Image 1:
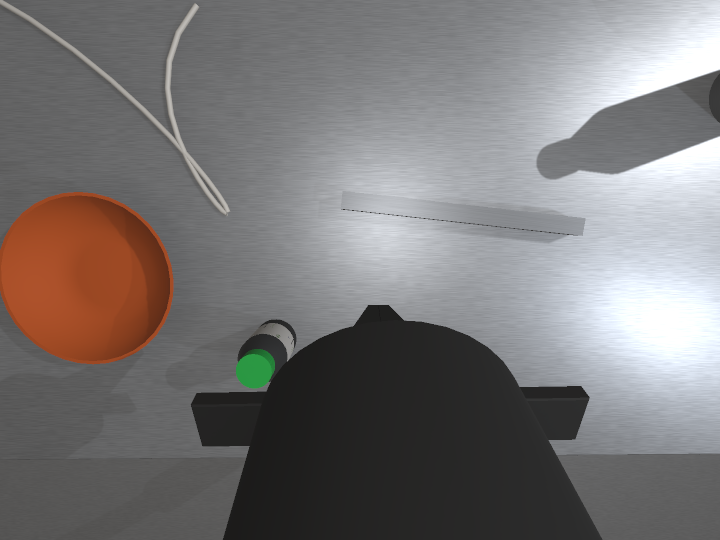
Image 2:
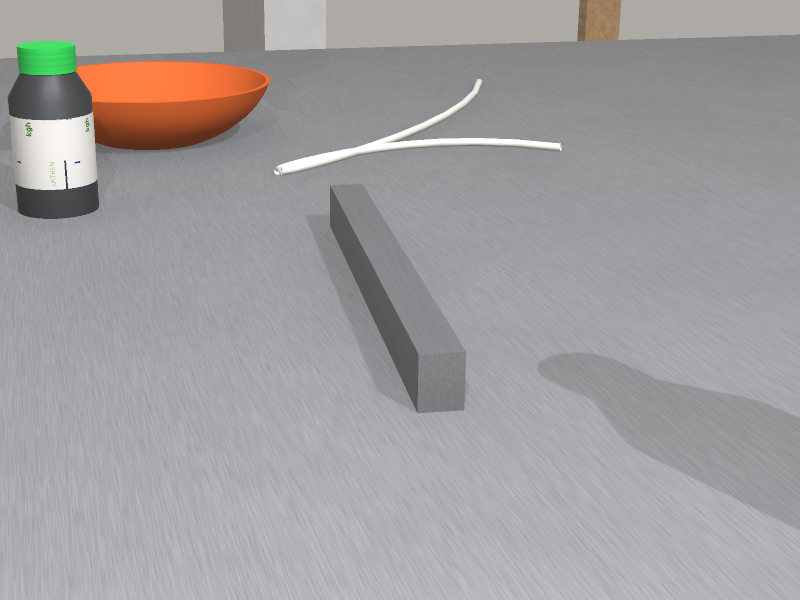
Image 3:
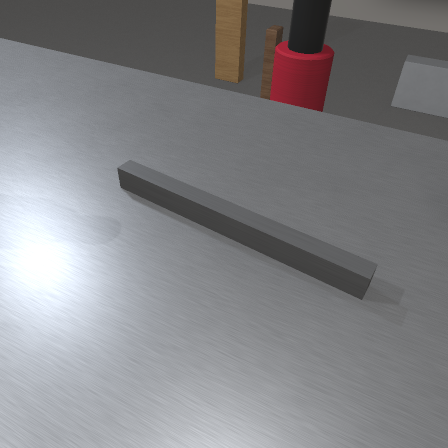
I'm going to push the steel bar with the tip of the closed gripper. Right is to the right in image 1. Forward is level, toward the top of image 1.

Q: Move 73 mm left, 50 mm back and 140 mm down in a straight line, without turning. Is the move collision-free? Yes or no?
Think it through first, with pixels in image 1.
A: Path of the gripper's tip: [378, 309] to [283, 330]
Height above the table: 191 mm to 51 mm
After 156 mm, a finger hits the bottle at [263, 356].
Answer: No
